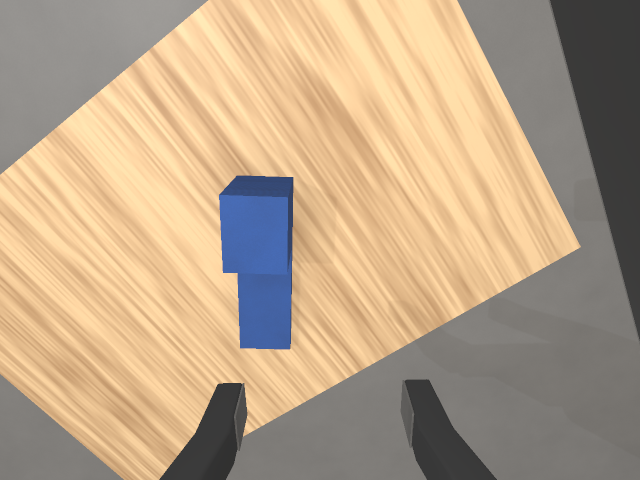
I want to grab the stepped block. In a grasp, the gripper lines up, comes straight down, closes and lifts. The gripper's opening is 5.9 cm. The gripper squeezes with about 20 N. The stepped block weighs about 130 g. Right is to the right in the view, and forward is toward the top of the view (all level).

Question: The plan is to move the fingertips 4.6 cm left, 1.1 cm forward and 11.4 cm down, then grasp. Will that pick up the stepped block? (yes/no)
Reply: yes

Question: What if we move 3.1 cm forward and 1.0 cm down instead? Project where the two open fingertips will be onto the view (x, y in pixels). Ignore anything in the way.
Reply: (245, 315) and (402, 312)

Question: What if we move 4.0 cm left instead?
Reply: (139, 399) and (294, 396)

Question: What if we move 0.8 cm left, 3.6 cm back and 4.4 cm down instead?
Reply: (247, 394) and (363, 392)

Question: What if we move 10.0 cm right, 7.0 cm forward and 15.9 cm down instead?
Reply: (424, 150) and (510, 149)
